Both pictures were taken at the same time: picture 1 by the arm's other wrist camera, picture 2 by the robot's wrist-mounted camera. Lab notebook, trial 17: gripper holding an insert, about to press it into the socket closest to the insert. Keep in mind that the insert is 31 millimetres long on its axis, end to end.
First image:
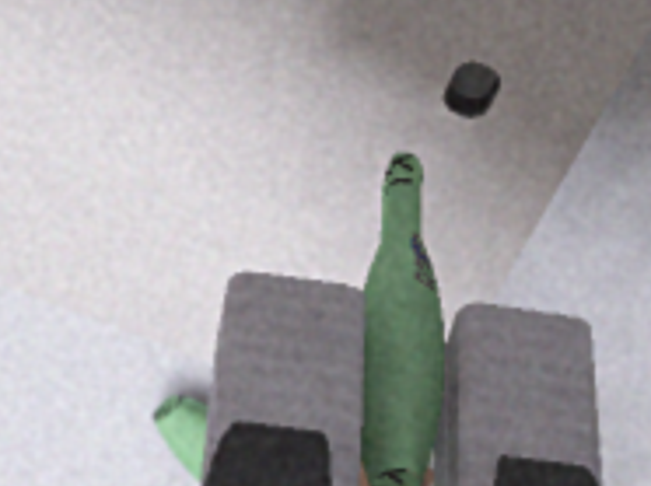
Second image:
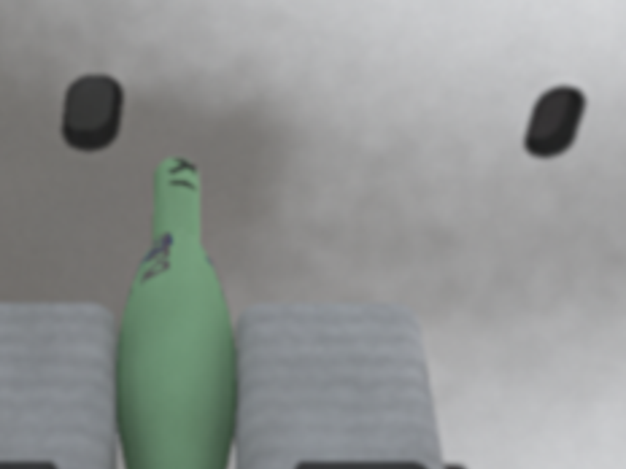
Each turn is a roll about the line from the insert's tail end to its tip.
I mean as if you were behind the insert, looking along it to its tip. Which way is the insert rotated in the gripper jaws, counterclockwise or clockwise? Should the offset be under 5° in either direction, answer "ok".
ok

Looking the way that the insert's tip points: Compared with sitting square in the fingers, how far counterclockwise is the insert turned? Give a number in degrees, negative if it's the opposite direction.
0

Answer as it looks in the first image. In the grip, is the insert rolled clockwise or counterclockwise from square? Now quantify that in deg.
0°

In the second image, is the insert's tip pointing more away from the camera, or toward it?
Away

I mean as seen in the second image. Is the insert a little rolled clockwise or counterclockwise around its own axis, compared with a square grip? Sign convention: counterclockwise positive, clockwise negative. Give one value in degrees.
0
